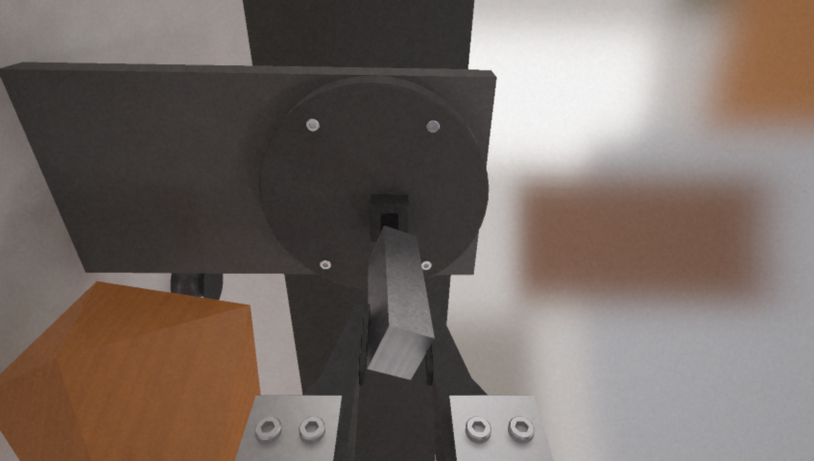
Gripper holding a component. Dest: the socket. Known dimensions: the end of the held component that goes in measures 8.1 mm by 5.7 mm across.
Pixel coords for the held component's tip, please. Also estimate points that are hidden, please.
(391, 236)
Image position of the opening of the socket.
(389, 224)
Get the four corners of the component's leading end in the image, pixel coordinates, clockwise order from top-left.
(388, 228), (400, 231), (393, 245), (382, 241)
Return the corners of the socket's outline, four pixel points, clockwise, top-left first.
(380, 213), (398, 213), (398, 234), (380, 234)
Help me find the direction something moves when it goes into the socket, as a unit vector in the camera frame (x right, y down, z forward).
[-0.01, -0.52, 0.85]
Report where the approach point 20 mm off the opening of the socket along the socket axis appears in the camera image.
(388, 254)
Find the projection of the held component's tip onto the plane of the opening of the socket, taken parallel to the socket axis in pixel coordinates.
(391, 227)
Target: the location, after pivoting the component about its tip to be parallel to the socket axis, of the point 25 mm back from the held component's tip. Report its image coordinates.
(390, 278)
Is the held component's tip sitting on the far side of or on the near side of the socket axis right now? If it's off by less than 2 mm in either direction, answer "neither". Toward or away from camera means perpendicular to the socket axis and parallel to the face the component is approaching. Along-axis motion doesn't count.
neither
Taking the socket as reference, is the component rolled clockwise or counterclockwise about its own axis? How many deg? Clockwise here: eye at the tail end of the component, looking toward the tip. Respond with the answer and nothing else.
22 degrees clockwise
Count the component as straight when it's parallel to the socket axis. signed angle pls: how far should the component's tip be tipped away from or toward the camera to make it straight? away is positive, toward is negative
-3°
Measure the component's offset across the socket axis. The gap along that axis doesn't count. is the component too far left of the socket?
no
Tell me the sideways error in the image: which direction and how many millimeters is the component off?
Right, 1 mm
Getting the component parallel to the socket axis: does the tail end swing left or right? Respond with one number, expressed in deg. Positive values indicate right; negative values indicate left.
-3
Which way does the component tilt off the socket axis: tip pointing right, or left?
left
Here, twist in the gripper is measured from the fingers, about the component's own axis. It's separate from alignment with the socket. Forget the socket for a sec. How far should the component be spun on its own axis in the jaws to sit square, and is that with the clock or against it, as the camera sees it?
22 degrees against the clock
